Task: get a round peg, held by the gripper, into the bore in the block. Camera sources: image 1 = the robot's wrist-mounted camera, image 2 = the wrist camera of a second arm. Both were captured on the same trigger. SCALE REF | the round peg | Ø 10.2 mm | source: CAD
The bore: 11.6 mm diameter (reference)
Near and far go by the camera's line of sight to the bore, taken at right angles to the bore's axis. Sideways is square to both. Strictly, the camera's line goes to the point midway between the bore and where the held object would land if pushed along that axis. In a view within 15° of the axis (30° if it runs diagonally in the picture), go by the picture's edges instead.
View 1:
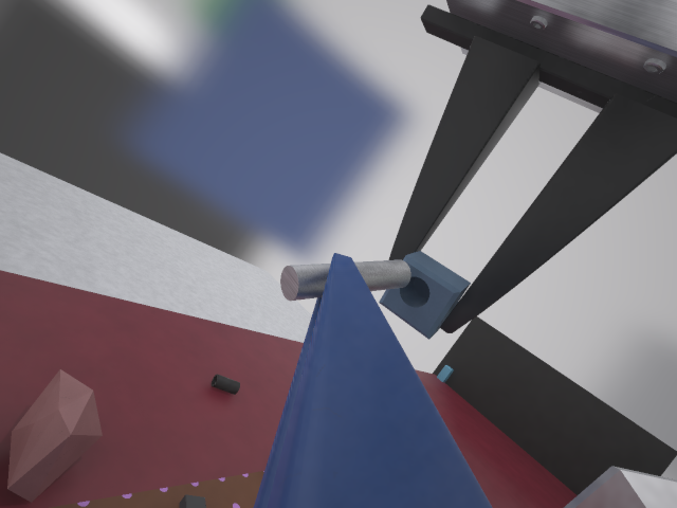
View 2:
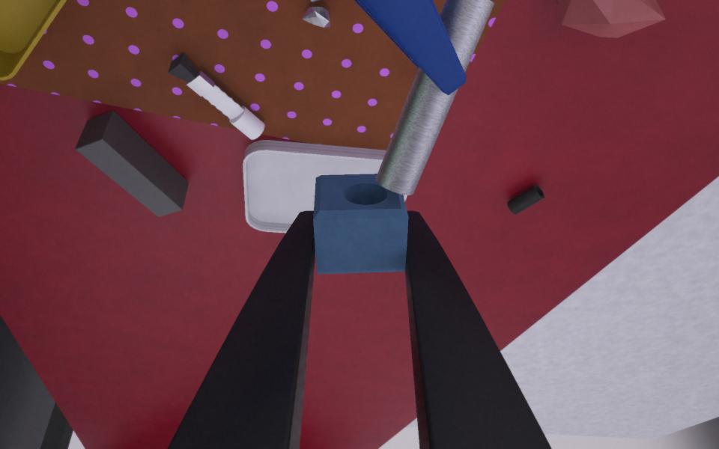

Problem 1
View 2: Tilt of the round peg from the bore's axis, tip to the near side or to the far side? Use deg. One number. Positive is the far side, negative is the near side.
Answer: -10
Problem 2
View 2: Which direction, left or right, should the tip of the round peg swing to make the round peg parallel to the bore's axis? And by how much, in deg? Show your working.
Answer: Tip at (394, 185)
30 mm back along its center line: (442, 68)
If it were straight, that would be at (398, 64)
The difference has a component of 45.4 px right
At about 4.5 px/mm, that's 45.4 / 4.5 = 10.1 mm
Its tail end leans asin(10.1 / 30) = 20° that way, so its tip points left
Final answer: Right, 20 deg
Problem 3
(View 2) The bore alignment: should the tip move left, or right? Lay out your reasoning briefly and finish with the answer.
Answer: Tip at (394, 185), bore at (365, 193)
Gap along the axis ≈ 4.5 mm
Pushed straight in, it lands at (393, 201)
Its miss has a component of 28.4 px right
Scale that way ≈ 3.87 px/mm
Offset = 28.4 / 3.87 = 7.3 mm
Final answer: Left
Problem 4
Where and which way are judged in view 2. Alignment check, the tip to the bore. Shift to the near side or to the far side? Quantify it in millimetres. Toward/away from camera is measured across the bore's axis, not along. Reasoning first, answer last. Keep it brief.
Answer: View 2: tip at (394, 185), bore at (365, 193)
View 1: tip at (400, 273), bore at (414, 292)
Let g be the gap along the axis, d the offset away from view 2's camera, and s the offset to the right in view 2
s ≈ 7.3 mm
In view 2 it looks 2.0 mm out along the axis: 0.87 g + 0.49 d - 0.02 s = 2.0
In view 1 it looks 0.9 mm out along the axis: 0.38 g + 0.86 d + 0.33 s = 0.9
Solving: g = 4.6 mm, d = -3.8 mm
Final answer: Far side, 3.8 mm
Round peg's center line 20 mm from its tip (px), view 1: (358, 277)
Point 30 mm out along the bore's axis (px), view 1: (381, 311)
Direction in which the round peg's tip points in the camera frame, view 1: [0.79, -0.03, 0.62]
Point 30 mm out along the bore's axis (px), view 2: (365, 80)
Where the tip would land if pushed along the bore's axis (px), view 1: (404, 271)
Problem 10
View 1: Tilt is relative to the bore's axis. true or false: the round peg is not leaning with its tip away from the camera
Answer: true
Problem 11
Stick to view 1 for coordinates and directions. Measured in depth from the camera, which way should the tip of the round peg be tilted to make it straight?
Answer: Away from the camera
